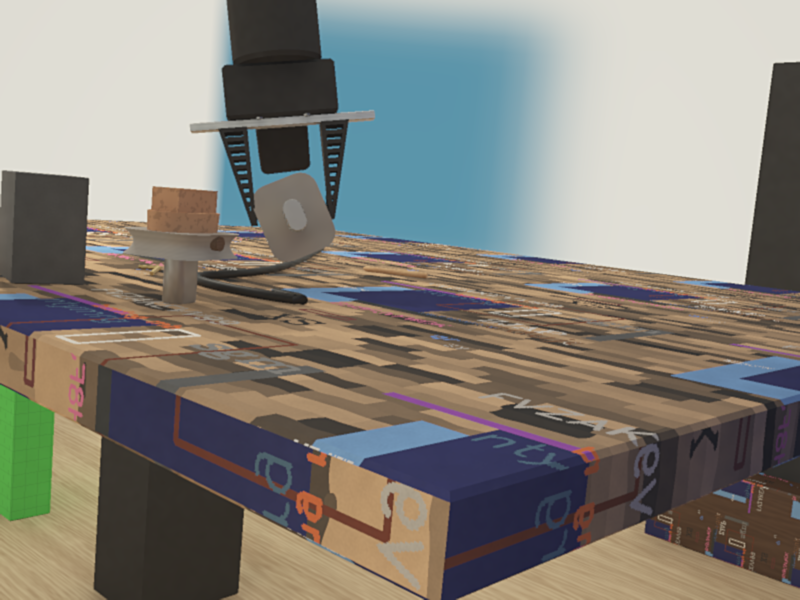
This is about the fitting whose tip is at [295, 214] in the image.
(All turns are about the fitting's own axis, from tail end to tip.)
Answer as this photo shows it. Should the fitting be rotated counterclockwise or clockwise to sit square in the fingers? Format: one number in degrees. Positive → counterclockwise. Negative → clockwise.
-17
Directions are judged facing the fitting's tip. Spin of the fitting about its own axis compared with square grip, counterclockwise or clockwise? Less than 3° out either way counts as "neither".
Counterclockwise
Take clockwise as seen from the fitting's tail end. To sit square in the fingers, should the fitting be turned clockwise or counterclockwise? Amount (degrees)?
Counterclockwise, 17°
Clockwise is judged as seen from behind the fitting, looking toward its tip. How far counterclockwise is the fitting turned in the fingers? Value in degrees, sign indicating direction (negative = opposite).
-17
